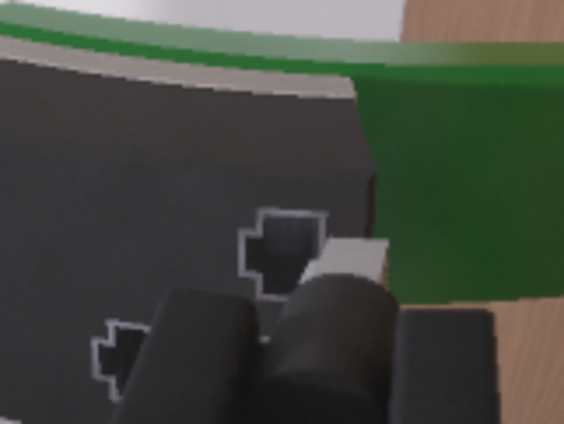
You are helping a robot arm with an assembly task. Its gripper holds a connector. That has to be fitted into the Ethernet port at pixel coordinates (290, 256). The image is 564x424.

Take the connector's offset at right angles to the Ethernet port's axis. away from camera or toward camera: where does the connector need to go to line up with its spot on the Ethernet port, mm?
away from camera, 1.3 mm

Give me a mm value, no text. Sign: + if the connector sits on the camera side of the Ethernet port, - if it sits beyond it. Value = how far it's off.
1.3

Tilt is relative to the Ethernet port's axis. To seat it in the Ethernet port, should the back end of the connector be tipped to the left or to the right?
right

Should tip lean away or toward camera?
toward

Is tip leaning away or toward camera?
away

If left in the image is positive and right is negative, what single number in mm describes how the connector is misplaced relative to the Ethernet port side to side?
-7.7 mm
